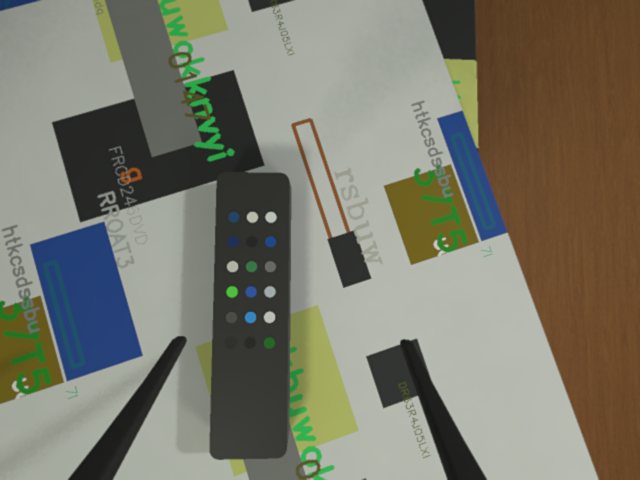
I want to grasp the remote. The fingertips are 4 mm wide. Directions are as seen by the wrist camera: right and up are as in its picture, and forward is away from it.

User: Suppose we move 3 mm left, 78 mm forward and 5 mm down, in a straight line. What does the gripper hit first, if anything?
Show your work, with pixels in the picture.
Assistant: Path of the gripper's tip: (294, 340) to (301, 305)
Height above the table: 86 mm to 8 mm
After 66 mm, a finger hits the remote at (233, 310).
Answer: The remote

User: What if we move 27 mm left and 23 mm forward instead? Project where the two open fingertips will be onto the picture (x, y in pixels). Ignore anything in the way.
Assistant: (154, 321) and (330, 324)

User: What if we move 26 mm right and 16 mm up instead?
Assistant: (253, 298) and (465, 302)

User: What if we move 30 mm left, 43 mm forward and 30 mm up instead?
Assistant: (169, 256) and (322, 259)

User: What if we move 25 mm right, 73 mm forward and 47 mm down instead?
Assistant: (279, 370) and (405, 371)

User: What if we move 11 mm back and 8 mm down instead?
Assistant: (170, 374) and (409, 376)

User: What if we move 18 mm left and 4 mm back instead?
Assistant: (134, 342) and (356, 345)

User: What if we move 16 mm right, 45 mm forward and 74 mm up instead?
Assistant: (255, 175) and (405, 180)

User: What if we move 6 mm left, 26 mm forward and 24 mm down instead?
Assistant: (200, 369) and (371, 371)
